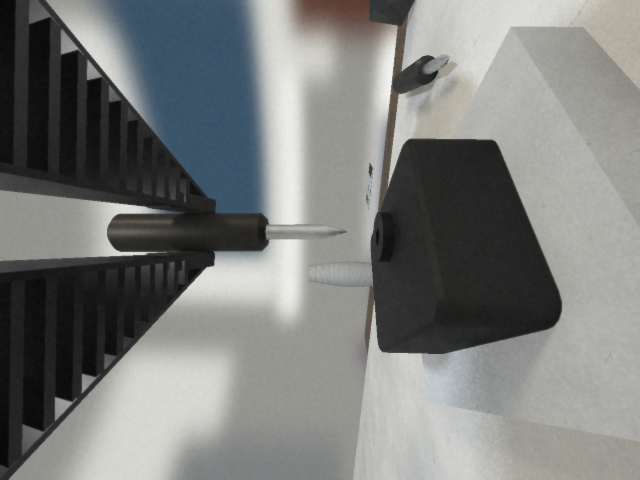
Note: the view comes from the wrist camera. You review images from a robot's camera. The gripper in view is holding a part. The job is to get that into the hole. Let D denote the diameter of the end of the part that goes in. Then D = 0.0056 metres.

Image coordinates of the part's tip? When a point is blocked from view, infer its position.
[346, 231]
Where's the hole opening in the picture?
[377, 236]
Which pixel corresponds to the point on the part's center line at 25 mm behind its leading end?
[278, 232]
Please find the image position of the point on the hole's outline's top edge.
[377, 228]
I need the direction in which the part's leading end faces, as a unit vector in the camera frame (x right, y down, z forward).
[1.00, -0.01, 0.01]
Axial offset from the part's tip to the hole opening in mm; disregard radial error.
10 mm
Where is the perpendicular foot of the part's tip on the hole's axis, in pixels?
[347, 236]
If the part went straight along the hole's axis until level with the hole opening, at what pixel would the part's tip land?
[374, 232]
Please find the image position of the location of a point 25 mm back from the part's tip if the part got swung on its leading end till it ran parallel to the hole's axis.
[278, 230]
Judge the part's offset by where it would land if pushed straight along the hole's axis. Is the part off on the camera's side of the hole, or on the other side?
the other side
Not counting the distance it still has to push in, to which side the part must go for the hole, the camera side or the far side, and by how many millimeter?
To the camera side, 5 mm.
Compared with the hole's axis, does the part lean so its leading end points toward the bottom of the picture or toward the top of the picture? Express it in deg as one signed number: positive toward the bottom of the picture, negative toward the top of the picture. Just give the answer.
-1.3
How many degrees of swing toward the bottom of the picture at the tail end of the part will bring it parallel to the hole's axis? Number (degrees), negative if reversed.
-1.3
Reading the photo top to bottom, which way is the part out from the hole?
Toward the top
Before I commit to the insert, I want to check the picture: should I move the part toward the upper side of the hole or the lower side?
Move it toward the lower side in the picture.
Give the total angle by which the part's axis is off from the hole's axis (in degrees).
2.1
